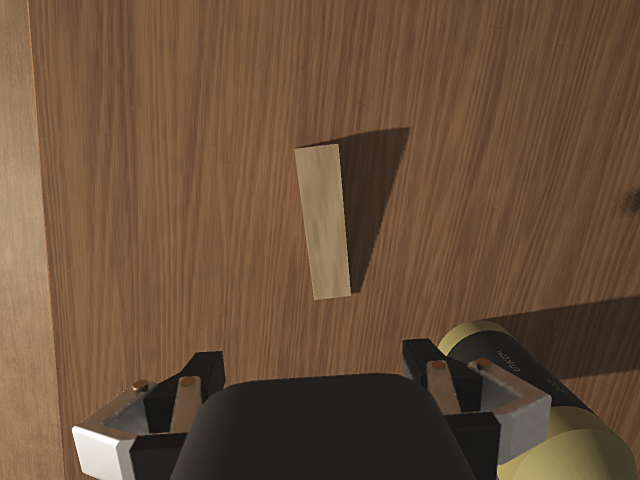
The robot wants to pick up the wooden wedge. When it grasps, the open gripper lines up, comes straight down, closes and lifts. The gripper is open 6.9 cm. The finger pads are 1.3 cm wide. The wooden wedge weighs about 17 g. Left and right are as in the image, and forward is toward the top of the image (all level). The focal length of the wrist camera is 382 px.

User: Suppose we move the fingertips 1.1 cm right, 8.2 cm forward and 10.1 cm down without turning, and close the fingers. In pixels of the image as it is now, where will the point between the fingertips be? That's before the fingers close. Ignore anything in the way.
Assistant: (327, 139)

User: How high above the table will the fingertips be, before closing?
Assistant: 0.4 cm

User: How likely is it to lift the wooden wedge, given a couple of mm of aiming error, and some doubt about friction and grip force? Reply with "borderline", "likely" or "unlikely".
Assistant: likely
